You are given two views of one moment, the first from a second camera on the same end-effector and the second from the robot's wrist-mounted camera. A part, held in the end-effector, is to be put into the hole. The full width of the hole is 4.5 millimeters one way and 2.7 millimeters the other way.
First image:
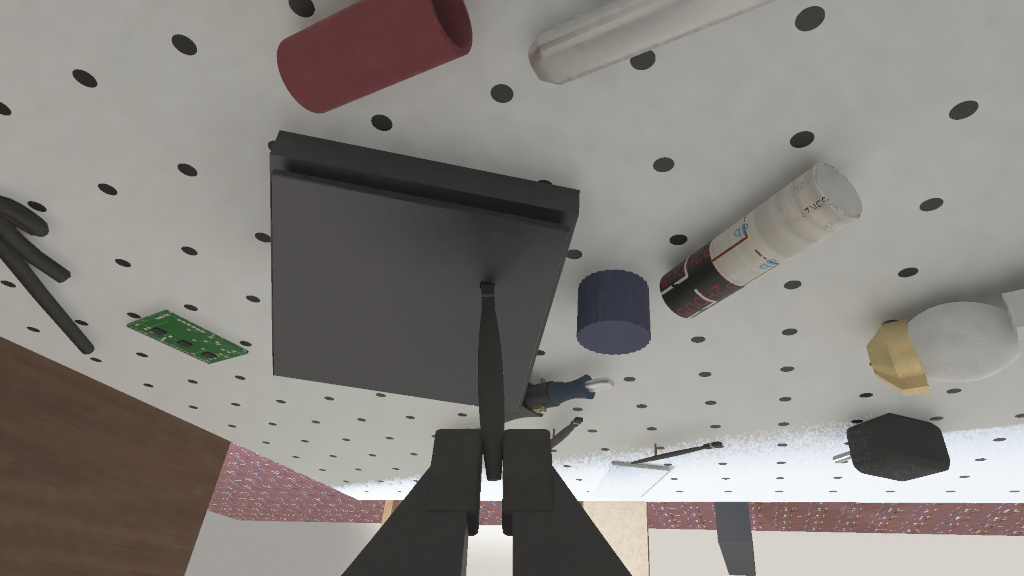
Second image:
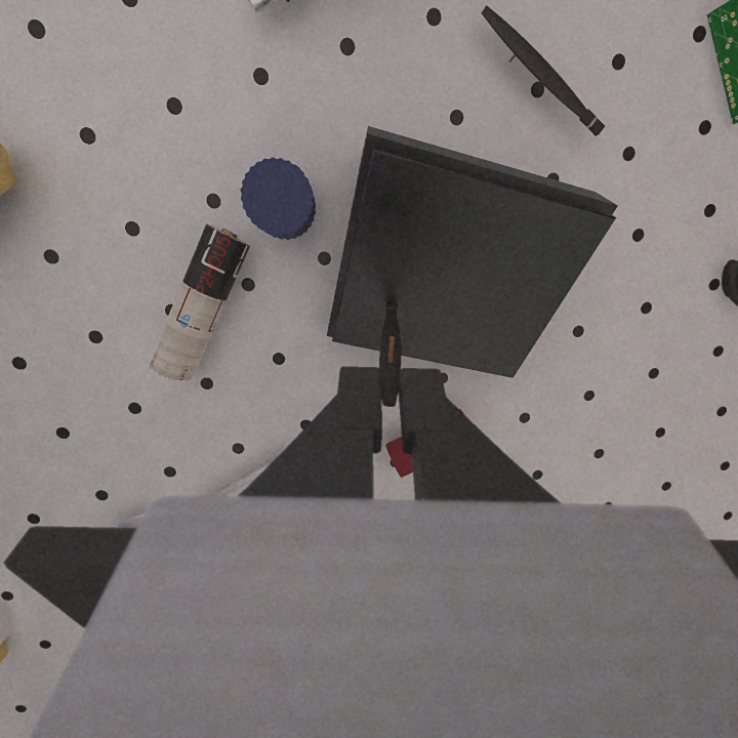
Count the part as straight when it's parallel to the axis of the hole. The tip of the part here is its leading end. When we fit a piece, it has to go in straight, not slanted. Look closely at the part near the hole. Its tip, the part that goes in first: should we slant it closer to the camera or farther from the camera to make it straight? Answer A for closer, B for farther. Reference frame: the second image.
A

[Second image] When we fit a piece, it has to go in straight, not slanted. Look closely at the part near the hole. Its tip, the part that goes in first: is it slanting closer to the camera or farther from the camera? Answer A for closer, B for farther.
B

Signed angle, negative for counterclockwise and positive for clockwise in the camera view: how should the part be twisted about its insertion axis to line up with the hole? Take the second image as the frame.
12°

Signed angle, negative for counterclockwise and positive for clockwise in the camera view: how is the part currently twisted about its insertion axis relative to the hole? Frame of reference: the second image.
-12°

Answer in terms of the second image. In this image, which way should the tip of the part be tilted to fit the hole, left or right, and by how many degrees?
Left, 2 degrees
